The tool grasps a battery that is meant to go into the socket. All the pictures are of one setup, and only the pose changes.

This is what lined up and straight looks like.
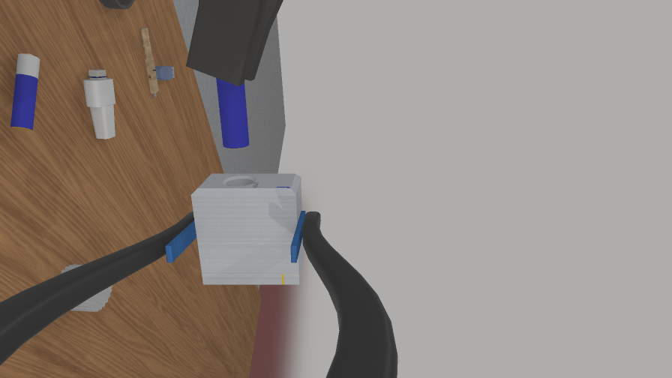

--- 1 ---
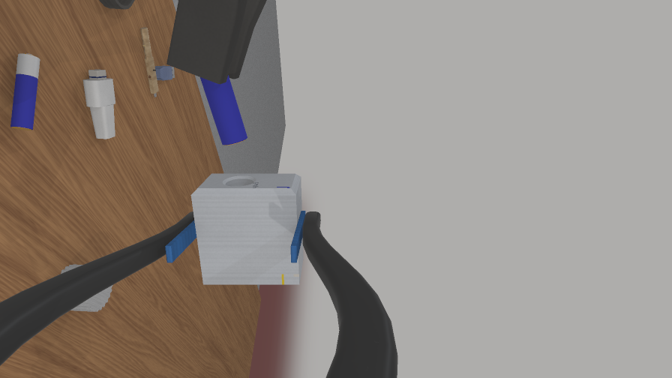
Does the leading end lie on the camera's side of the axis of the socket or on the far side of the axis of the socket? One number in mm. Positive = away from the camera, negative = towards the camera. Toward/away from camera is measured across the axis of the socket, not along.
-0.4

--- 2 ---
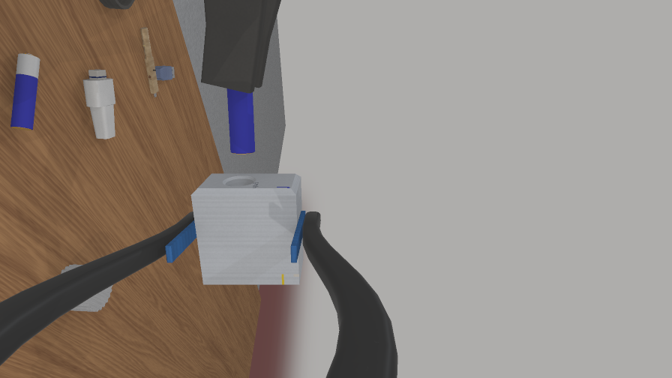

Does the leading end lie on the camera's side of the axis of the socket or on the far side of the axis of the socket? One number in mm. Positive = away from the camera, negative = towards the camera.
9.0

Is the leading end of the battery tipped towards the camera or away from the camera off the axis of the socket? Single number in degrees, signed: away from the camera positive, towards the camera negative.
-5.6

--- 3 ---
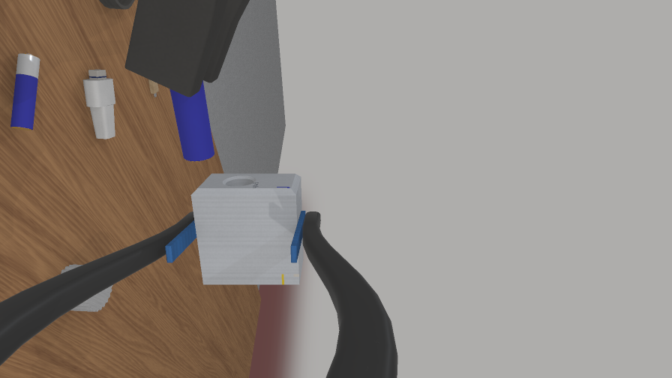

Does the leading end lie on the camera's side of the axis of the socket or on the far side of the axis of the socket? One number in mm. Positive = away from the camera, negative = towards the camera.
-19.8

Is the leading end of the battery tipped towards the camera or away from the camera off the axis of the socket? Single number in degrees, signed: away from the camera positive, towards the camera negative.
7.6

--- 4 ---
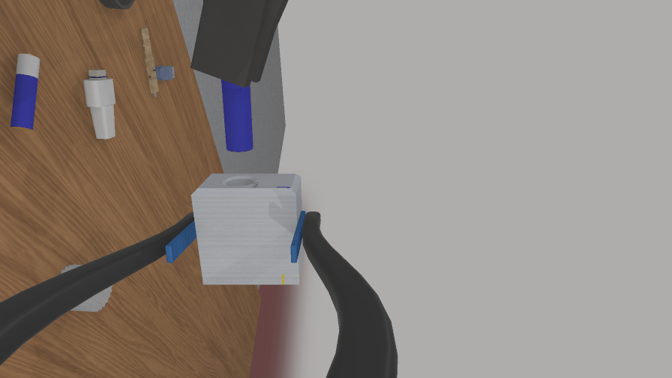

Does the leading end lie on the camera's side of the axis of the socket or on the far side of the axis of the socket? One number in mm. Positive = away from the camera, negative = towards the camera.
-4.3

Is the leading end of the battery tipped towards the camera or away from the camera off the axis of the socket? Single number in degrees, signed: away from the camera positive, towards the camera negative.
1.1

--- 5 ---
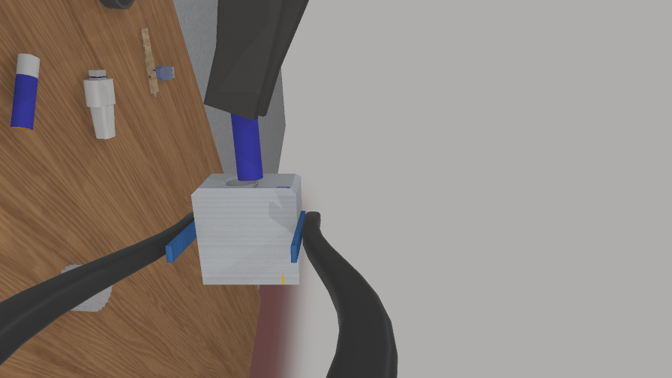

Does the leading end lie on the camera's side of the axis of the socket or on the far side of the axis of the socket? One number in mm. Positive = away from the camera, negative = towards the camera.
-1.4

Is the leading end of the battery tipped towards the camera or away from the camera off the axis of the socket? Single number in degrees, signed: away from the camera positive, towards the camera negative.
-6.4

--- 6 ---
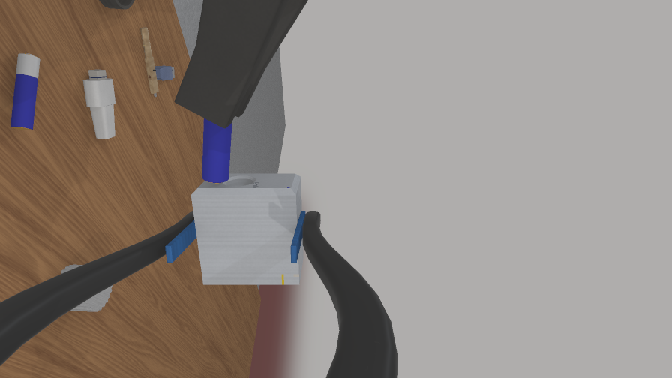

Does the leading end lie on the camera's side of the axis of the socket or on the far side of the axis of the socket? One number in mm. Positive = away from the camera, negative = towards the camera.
-3.0

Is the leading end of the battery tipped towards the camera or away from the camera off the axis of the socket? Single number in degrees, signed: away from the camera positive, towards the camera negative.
3.6

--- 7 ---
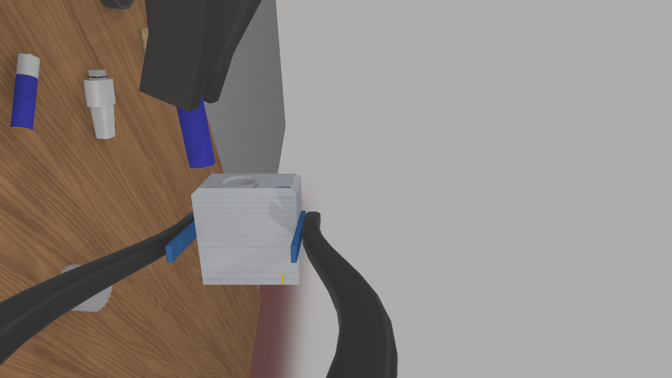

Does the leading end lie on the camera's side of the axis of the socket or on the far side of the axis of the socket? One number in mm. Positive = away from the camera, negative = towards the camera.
4.7
